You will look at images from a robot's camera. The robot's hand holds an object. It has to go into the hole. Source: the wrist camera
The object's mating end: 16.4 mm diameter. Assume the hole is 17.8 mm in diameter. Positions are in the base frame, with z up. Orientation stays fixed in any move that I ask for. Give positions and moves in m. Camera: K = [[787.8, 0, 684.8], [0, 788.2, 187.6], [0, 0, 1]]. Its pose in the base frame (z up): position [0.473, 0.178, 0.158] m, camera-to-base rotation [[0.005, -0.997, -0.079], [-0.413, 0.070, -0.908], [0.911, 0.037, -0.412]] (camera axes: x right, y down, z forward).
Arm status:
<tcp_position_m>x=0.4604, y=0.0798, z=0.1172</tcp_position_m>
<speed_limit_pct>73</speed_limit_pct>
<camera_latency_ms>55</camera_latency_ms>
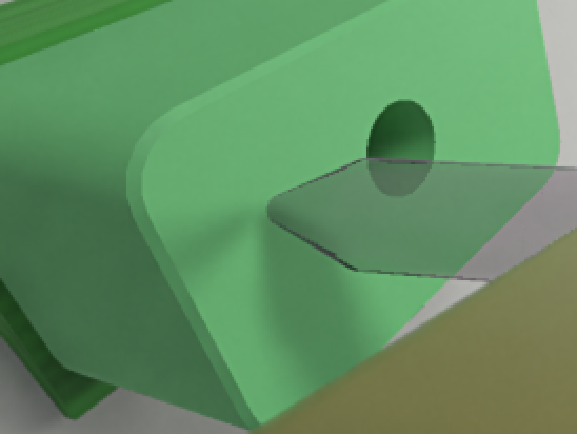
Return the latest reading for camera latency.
55 ms

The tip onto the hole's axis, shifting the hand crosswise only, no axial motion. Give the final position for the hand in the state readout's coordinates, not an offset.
x=0.4684, y=0.0513, z=0.1165

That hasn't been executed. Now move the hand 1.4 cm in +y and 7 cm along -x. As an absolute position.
x=0.3904, y=0.0938, z=0.1172
